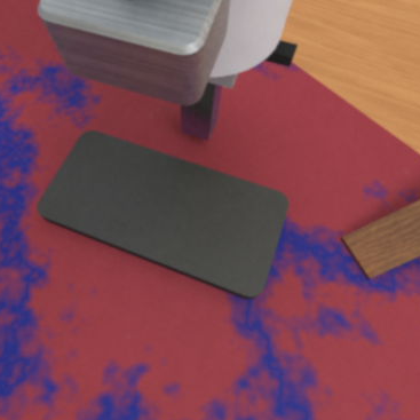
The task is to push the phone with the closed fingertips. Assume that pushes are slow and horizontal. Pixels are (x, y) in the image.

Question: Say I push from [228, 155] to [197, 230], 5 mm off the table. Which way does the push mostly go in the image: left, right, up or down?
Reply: down

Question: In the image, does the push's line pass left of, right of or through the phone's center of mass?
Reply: Right of it

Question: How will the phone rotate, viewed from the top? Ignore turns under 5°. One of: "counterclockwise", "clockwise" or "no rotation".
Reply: clockwise
